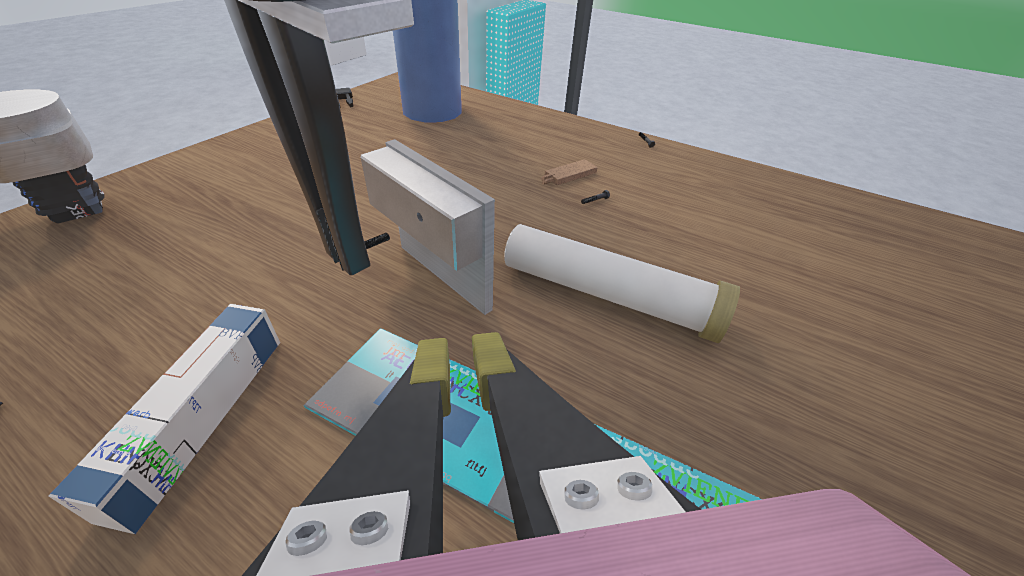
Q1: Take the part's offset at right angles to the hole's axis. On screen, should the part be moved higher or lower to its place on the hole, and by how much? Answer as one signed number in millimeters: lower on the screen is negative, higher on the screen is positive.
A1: +2.2 mm
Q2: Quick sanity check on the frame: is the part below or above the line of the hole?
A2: Below
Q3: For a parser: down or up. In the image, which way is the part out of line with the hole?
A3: down
